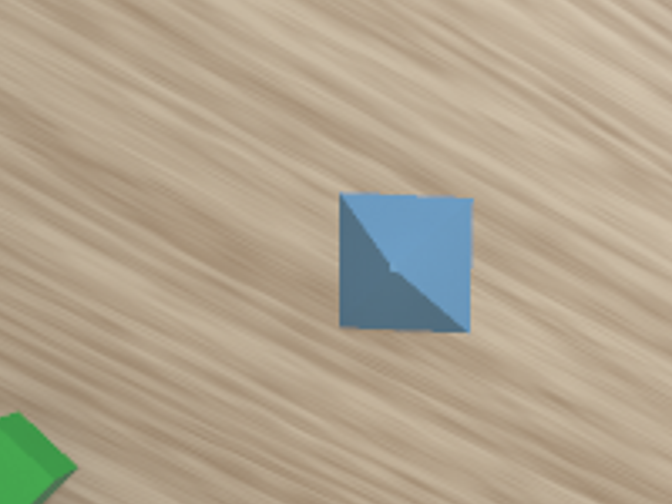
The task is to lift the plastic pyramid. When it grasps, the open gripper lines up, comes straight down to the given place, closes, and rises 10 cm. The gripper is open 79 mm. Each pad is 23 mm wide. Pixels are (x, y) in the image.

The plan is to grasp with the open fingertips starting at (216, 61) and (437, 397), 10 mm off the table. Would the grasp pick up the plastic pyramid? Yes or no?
No
